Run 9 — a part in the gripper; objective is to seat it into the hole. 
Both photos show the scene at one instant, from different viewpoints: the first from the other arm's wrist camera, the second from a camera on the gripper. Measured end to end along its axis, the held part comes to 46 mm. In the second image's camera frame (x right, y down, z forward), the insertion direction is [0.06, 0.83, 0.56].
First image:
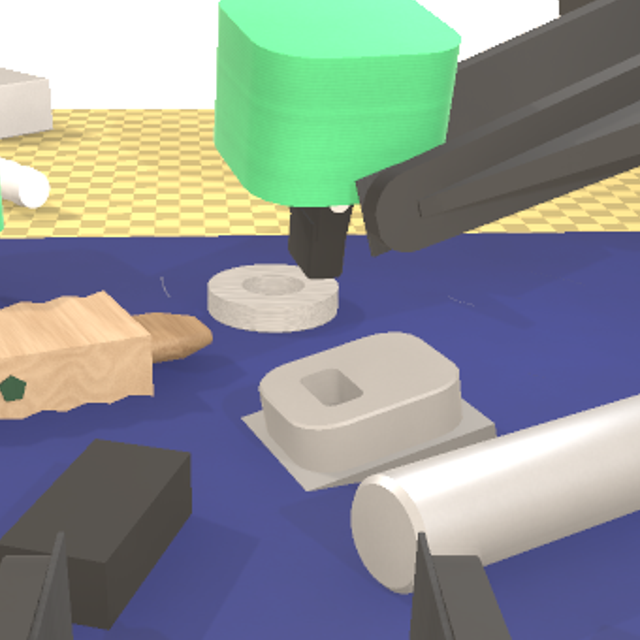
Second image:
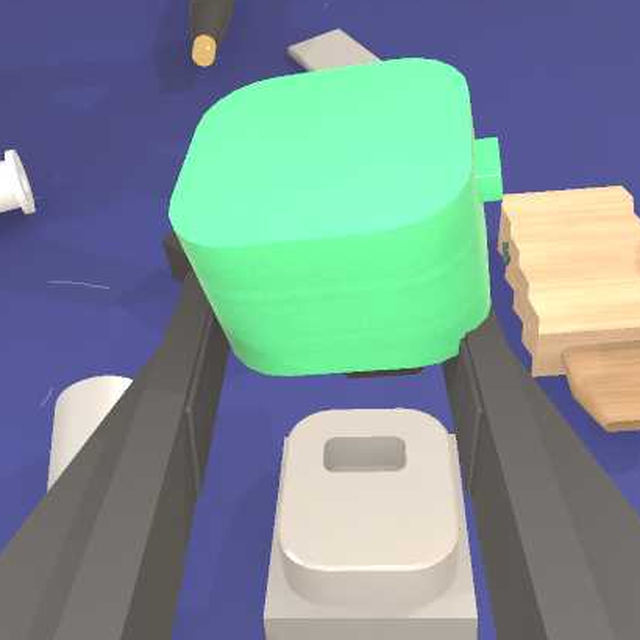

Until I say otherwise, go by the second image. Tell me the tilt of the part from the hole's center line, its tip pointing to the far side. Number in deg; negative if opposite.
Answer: 10
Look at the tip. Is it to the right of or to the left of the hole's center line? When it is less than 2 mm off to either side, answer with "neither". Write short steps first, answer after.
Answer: Tip at [384, 360], hole at [364, 453]
Gap along the axis ≈ 24.8 mm
Pushed straight in, it lands at [387, 461]
Its miss has a component of 22.8 px right
Scale that way ≈ 5.33 px/mm
Offset = 22.8 / 5.33 = 4.3 mm
Answer: Right
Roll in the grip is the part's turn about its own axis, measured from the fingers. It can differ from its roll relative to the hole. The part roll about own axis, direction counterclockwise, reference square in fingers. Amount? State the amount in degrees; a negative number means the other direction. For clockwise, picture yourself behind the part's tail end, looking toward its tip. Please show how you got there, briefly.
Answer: Across its tip, its midline runs from [345, 362] to [423, 357]
Square in the fingers, that would run from [345, 365] to [423, 354]
So it's rolled about 5° clockwise
Answer: -5
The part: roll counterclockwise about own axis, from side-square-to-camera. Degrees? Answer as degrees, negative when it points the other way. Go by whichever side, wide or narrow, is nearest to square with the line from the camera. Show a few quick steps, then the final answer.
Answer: Across its tip, its midline runs from [345, 362] to [423, 357]
Square to the camera, that would run from [346, 371] to [422, 349]
So it's rolled about 15° clockwise
Answer: -15
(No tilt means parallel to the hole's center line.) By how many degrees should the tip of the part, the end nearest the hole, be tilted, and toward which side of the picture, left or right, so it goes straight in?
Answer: 9° to the left
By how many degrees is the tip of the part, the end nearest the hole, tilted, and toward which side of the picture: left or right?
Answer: 9° to the right
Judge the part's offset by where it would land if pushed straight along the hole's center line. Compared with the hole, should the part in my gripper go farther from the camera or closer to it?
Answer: It should go farther from the camera.
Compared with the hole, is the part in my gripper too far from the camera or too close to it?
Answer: It's too close to the camera.
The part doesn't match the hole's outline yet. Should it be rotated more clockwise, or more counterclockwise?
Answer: It should be rotated more counterclockwise.
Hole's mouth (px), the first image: [331, 386]
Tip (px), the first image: [314, 263]
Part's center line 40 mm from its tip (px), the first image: [334, 52]
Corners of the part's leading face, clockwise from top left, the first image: [286, 249], [319, 246], [342, 277], [308, 280]
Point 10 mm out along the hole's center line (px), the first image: [324, 342]
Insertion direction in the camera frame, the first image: [0.17, 0.81, 0.56]
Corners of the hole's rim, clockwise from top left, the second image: [324, 437], [405, 436], [406, 471], [322, 472]
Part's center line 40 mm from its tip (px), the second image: [331, 176]
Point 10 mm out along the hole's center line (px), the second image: [362, 415]
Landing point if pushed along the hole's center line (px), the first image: [330, 375]
